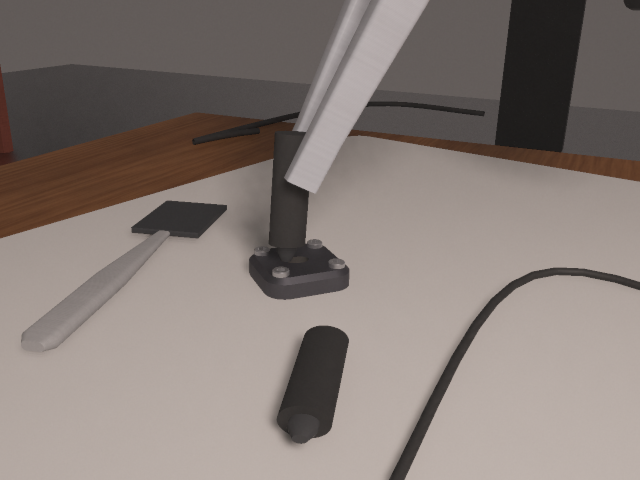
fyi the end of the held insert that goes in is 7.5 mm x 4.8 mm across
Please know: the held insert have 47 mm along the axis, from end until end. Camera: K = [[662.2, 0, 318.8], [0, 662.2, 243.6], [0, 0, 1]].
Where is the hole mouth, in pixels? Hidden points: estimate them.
(297, 259)

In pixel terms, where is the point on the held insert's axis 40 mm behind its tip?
(292, 152)

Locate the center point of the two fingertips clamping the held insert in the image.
(295, 180)

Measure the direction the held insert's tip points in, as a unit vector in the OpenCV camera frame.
[-0.08, 0.94, 0.32]

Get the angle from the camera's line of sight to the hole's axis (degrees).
67°

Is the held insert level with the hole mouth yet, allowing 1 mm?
Yes

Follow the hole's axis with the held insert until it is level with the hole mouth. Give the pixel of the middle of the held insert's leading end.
(285, 261)

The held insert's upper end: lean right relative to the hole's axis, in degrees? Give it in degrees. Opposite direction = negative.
3

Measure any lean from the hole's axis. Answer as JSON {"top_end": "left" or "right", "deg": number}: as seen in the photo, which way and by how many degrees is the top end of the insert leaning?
{"top_end": "right", "deg": 3}

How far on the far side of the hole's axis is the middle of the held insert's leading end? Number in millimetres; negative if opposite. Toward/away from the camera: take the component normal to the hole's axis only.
-1.5

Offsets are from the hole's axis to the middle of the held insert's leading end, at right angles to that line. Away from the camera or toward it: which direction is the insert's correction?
Away from the camera.

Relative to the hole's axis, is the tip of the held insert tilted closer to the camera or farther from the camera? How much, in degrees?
Closer, 3°

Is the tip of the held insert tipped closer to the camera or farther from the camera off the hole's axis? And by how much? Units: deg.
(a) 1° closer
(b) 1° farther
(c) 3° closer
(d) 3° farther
c

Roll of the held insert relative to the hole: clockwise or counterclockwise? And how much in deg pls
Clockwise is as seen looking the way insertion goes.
Clockwise, 9°
